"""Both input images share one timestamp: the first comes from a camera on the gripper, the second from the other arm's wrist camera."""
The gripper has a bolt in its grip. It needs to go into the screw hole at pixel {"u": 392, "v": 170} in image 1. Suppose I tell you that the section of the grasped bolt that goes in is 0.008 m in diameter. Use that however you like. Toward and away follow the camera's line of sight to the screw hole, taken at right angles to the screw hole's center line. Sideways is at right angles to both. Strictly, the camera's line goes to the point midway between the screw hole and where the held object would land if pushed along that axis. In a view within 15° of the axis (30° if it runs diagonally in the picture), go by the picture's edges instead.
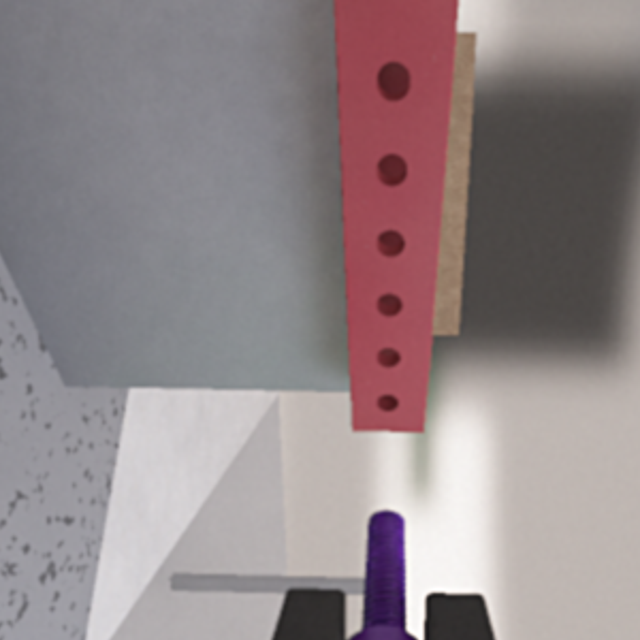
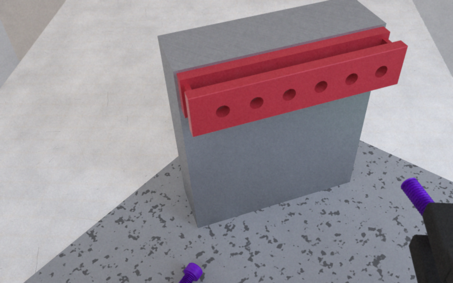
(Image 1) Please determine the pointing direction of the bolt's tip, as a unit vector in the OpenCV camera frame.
[0.02, -0.61, 0.79]
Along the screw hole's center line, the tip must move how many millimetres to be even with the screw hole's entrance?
81 mm
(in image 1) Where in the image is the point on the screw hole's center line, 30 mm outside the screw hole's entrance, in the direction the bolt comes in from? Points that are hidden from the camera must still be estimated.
[390, 214]
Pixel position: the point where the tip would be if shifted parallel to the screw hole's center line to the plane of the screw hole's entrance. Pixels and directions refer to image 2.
[324, 85]
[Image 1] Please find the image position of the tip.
[386, 521]
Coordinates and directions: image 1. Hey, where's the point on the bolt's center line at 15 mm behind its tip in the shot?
[385, 586]
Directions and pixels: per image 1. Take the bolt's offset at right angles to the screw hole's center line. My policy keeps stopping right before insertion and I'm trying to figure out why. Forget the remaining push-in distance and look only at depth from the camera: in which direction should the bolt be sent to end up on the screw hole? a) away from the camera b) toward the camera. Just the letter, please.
b
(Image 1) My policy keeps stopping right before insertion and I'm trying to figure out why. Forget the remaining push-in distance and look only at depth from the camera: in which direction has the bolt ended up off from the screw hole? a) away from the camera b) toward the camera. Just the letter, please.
a
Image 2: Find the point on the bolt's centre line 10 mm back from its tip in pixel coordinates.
[420, 199]
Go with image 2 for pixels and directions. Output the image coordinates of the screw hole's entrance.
[256, 103]
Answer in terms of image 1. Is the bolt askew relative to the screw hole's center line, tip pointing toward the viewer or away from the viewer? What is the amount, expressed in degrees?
3° away
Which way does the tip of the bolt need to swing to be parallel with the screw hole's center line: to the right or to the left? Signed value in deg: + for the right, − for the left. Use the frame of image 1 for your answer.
0
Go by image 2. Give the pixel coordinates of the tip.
[408, 183]
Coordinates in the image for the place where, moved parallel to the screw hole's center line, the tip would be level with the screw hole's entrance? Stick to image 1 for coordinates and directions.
[391, 310]
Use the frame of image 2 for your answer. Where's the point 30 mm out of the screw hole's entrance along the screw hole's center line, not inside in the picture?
[277, 136]
